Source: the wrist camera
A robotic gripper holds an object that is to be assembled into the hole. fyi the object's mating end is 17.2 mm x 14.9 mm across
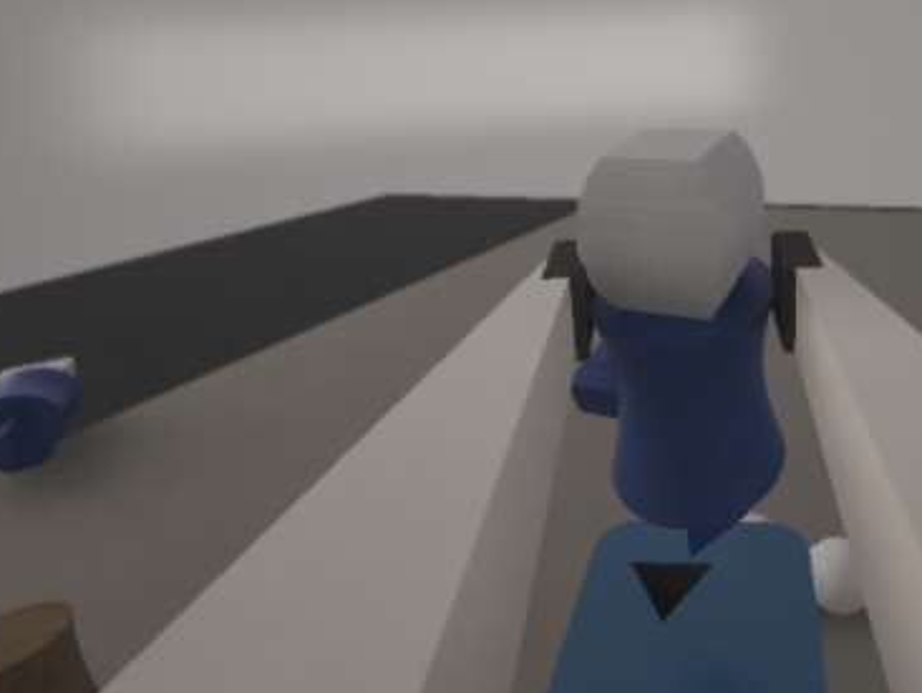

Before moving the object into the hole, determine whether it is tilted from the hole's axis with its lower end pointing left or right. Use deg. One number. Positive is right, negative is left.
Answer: 3
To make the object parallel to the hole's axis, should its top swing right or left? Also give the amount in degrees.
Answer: Right, 3°
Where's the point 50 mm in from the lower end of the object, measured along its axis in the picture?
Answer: (687, 328)
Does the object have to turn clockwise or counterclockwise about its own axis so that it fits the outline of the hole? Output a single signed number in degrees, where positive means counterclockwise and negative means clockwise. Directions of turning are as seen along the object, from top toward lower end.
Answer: 16
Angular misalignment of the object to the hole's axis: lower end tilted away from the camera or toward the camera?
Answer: Away
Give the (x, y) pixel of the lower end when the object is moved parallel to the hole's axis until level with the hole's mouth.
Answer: (709, 602)
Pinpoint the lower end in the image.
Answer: (705, 524)
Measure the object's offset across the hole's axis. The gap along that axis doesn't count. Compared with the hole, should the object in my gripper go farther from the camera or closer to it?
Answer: It should go farther from the camera.
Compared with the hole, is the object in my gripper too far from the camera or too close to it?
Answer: It's too close to the camera.
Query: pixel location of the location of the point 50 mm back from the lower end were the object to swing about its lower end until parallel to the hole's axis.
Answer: (695, 312)
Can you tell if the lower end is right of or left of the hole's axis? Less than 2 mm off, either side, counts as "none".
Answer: Right
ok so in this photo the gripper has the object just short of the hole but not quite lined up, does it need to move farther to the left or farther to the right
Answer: farther to the left
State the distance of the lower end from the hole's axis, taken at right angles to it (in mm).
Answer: 12 mm
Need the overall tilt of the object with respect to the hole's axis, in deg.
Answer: 9°
